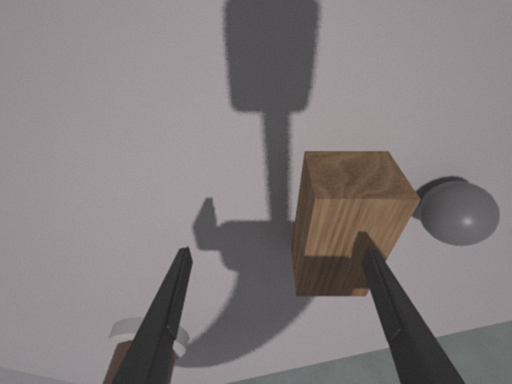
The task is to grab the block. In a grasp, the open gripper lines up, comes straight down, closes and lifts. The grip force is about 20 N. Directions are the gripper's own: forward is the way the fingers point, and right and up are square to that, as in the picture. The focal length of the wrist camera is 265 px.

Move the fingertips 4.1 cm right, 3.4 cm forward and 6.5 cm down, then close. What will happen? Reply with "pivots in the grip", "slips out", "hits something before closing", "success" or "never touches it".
success

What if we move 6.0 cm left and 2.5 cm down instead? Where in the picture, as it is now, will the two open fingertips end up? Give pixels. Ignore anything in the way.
[85, 280] and [238, 281]

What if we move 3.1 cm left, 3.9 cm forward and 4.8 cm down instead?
[168, 247] and [283, 248]
